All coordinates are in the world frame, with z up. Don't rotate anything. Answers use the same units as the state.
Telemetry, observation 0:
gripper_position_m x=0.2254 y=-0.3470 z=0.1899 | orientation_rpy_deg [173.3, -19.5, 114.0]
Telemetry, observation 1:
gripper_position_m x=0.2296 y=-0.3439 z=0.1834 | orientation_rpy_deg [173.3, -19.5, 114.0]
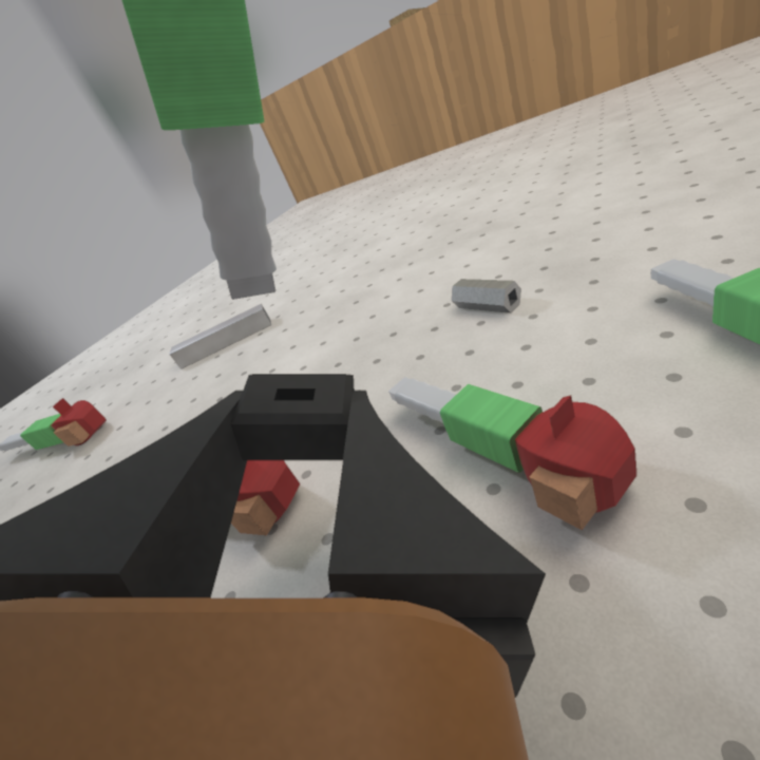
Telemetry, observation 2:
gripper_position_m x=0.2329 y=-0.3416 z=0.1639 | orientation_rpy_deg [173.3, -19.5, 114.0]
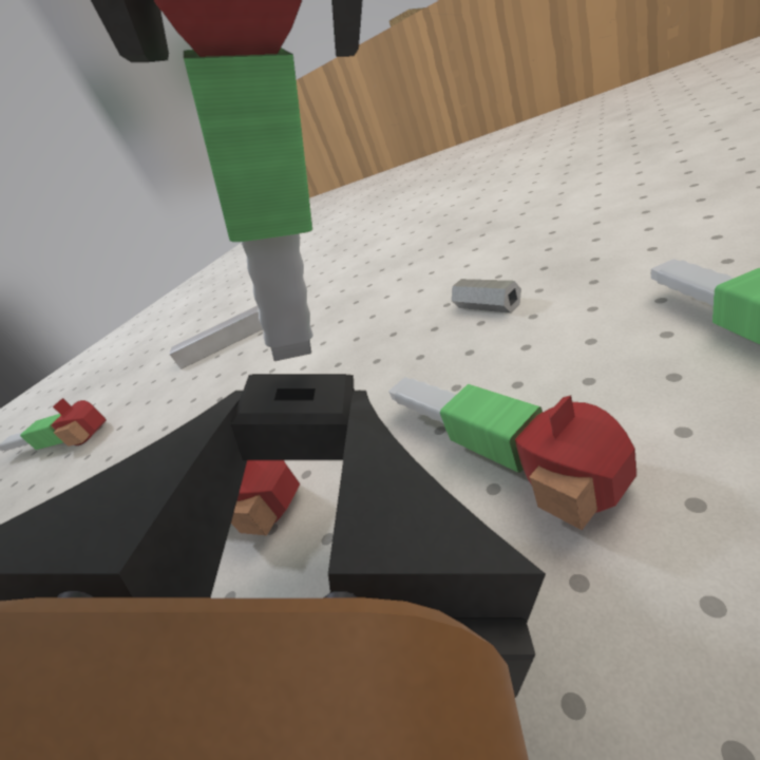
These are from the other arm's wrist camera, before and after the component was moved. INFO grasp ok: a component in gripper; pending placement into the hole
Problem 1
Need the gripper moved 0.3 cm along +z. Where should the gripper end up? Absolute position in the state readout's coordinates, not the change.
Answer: x=0.2329 y=-0.3416 z=0.1669
